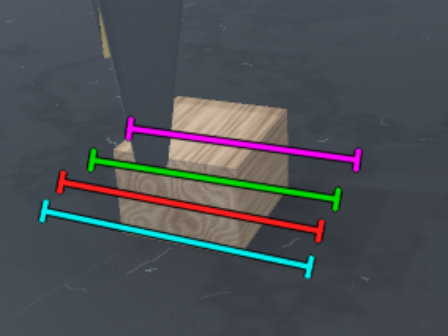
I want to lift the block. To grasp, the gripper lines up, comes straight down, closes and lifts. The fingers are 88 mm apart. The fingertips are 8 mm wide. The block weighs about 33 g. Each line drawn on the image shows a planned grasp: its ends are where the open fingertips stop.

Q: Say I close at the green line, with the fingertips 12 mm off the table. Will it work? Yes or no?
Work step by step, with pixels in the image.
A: Open fingertips: [92, 160] and [336, 199]
Way in: clear.
The fingers overlap it by 18 mm from their tips.
Width at the pads: 40 mm
Once gripped, the pads press on it head-on.
Weight: about 33 g
Center of mass: [206, 169], 0 mm horizontally from the middle of where it's gripped
The pads can hold that.
Answer: Yes
